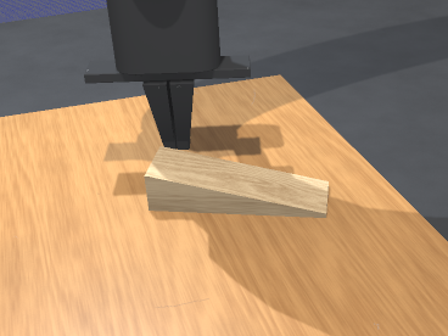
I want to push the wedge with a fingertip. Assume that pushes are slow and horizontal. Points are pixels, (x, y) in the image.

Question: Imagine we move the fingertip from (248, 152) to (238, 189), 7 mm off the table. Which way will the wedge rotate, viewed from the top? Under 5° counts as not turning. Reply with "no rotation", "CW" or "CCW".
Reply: CW
